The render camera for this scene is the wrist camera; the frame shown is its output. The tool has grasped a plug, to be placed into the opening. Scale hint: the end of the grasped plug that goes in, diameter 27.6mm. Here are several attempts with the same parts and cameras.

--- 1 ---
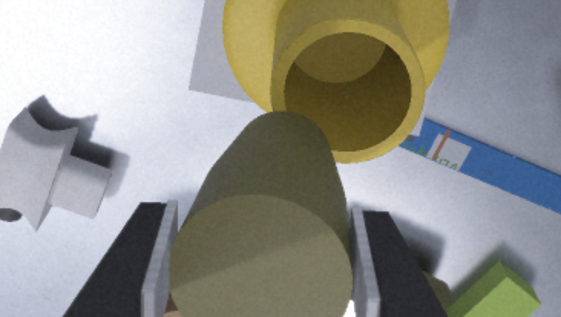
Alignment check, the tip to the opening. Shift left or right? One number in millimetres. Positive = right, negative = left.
15
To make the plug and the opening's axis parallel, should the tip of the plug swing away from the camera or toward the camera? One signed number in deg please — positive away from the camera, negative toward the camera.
-0.8
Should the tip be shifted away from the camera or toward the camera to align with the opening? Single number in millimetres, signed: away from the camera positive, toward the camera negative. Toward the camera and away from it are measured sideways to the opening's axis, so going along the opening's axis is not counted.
-11

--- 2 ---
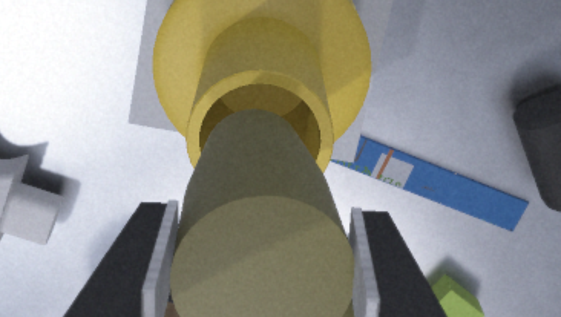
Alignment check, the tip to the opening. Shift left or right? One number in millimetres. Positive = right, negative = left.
1
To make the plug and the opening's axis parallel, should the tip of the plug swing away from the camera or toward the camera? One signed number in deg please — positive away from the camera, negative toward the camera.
-0.2
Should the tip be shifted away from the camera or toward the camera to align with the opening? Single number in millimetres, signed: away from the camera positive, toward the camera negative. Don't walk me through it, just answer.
2

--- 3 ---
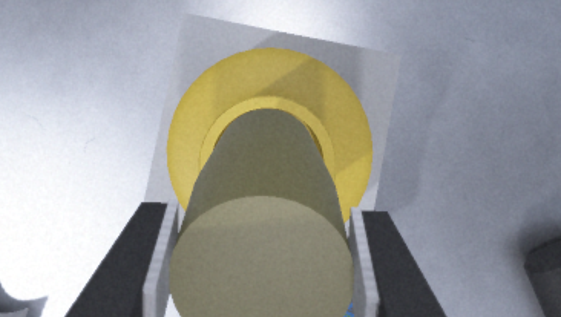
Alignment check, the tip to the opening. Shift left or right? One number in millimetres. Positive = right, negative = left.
0
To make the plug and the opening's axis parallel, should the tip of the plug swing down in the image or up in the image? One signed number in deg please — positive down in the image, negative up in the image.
21.4
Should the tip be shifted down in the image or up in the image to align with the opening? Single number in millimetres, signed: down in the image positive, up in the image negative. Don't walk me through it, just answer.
5

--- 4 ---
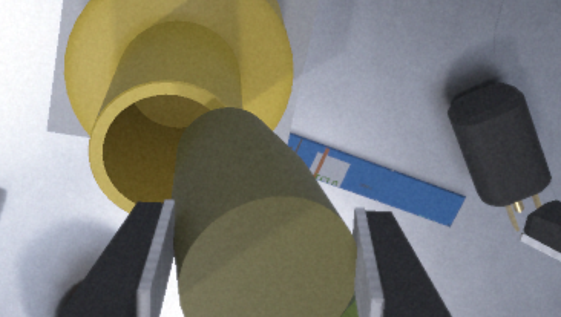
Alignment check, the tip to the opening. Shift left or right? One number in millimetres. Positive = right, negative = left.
-12
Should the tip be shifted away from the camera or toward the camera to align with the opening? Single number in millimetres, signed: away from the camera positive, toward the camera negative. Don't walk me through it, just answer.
3

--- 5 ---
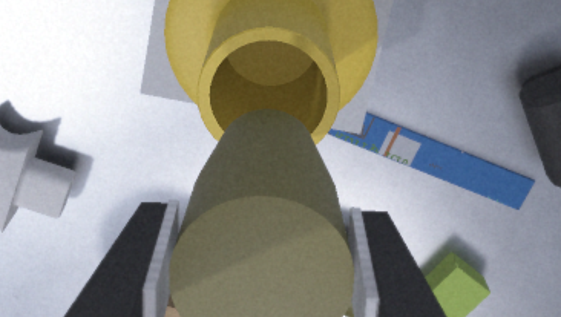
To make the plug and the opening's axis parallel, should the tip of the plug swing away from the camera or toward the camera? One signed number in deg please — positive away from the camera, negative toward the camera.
0.0
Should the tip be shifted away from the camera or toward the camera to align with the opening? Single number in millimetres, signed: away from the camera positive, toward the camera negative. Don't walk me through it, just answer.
-6

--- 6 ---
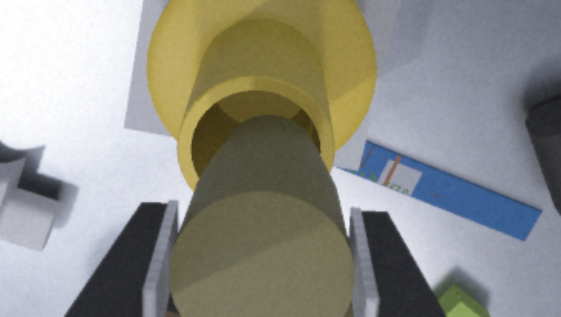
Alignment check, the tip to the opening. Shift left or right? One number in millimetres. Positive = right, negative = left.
-3
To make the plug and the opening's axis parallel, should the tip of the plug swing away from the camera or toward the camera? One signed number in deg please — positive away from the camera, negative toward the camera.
-2.4
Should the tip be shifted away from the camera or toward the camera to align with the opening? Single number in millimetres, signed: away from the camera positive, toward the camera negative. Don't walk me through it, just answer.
-2

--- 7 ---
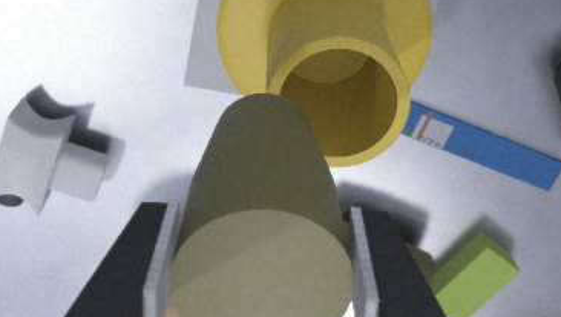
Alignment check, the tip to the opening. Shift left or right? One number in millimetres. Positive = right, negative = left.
17
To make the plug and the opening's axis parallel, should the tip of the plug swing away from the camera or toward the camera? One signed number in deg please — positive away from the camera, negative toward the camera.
3.9
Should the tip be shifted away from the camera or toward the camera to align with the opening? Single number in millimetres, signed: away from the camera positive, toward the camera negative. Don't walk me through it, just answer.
2

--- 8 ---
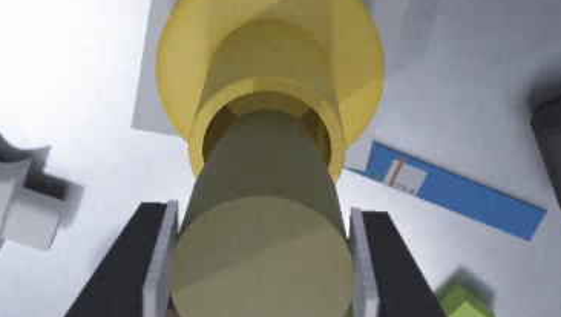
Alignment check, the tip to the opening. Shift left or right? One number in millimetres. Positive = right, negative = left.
0
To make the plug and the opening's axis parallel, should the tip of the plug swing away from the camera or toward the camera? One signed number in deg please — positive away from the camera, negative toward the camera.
0.0
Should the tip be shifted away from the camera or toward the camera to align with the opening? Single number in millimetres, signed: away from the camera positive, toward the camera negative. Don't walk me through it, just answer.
0
